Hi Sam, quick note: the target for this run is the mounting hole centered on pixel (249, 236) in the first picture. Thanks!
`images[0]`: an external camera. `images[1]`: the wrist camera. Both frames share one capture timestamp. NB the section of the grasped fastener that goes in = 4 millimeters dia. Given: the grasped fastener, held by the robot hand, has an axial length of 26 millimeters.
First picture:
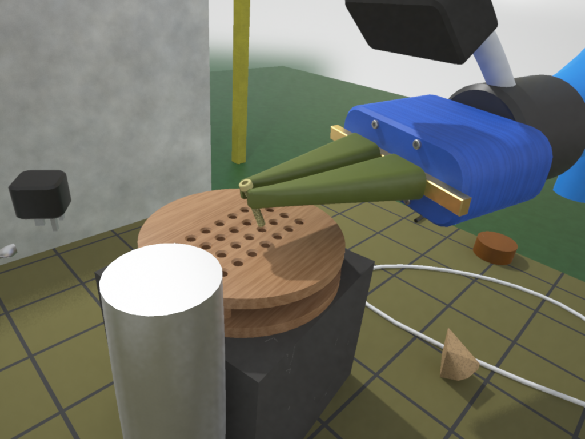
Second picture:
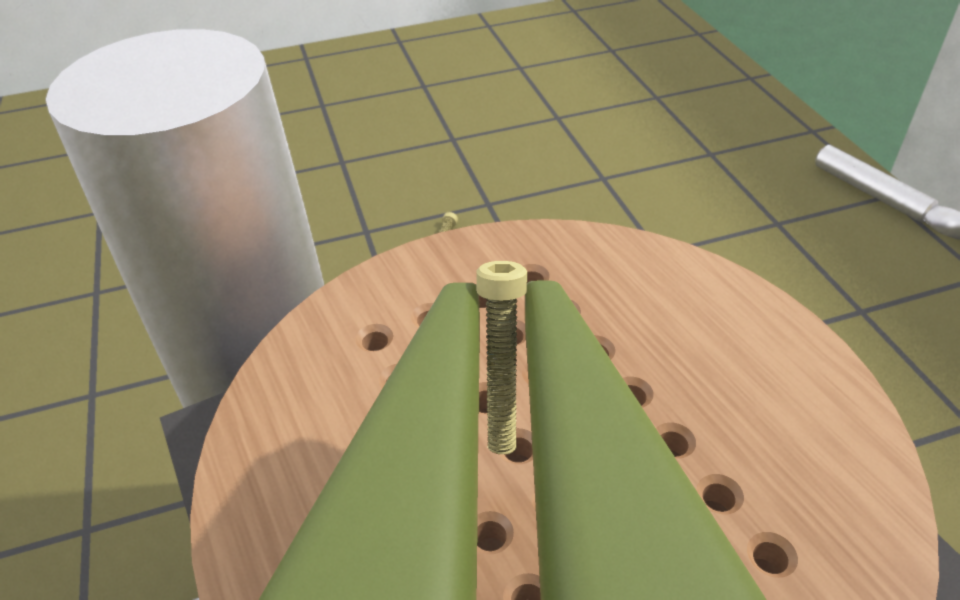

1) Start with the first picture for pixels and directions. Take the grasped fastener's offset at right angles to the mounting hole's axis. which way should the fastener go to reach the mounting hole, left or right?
left
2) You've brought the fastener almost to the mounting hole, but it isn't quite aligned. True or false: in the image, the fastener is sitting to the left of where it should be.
False
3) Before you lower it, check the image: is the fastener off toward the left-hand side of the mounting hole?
No
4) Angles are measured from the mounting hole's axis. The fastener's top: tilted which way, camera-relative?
Toward the camera.
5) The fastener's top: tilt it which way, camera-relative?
Away from the camera.
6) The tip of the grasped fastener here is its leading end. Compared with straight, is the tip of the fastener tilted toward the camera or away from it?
The tip is tilted 8° away from the camera.
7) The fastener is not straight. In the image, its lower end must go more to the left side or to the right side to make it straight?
left
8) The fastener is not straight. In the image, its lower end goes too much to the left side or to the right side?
right
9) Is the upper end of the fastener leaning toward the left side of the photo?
Yes
